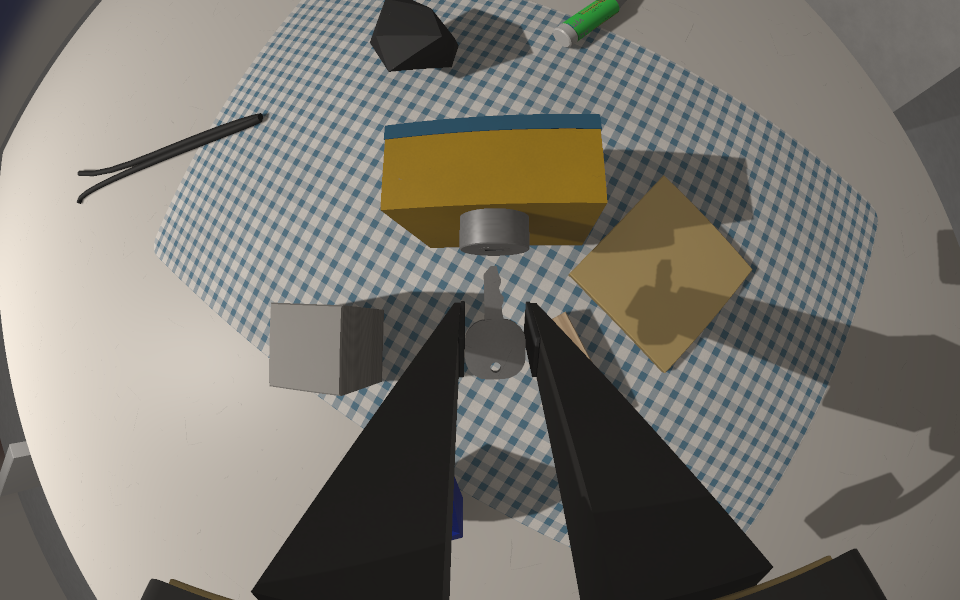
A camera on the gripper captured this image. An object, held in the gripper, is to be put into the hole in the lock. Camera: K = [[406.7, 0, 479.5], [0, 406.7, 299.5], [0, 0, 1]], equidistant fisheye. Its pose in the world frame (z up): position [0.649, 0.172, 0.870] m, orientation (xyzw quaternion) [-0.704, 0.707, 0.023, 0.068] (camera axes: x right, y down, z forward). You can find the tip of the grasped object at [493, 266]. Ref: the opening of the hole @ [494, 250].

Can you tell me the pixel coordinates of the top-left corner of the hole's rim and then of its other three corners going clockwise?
[484, 249], [504, 249], [504, 250], [485, 250]
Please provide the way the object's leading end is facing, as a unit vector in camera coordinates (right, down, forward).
[-0.02, -1.00, -0.06]
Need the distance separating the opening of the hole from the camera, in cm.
16.6 cm
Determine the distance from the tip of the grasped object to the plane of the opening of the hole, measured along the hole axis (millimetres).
8.5
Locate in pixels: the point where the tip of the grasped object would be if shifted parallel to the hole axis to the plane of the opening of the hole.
[493, 243]
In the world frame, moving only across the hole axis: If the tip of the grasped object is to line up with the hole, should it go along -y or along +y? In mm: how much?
0.8 mm +y
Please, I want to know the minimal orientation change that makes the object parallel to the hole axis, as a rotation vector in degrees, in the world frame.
[0, 7, 0]
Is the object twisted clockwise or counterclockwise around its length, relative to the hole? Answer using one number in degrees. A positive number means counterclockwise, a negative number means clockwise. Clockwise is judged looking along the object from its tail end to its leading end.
-8.5
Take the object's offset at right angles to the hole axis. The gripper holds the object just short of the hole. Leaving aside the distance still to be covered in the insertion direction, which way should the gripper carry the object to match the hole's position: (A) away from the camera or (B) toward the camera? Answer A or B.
A
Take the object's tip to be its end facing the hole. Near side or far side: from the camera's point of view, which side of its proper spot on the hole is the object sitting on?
Near side
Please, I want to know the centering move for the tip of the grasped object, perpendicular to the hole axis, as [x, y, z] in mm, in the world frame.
[0.0, 0.8, -13.2]
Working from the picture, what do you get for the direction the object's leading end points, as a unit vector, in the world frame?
[0.99, 0.01, 0.12]
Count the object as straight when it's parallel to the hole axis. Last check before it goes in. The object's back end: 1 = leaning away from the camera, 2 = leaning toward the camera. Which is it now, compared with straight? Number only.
1
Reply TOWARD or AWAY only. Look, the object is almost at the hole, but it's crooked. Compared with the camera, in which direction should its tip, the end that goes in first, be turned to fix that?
AWAY
